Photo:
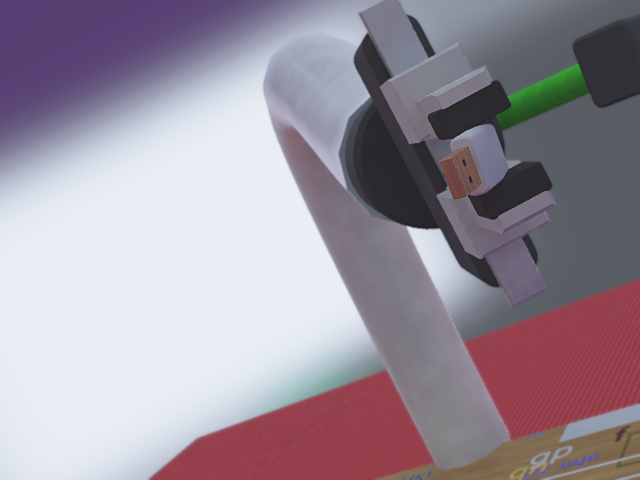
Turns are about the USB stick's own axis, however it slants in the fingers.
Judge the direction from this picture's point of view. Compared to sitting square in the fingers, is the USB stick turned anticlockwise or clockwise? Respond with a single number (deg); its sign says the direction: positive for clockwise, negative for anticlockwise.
8
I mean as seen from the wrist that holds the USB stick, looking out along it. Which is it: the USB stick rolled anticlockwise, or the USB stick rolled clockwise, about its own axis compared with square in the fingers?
Anticlockwise
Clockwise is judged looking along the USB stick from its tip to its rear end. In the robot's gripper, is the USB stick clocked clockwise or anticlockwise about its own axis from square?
Clockwise
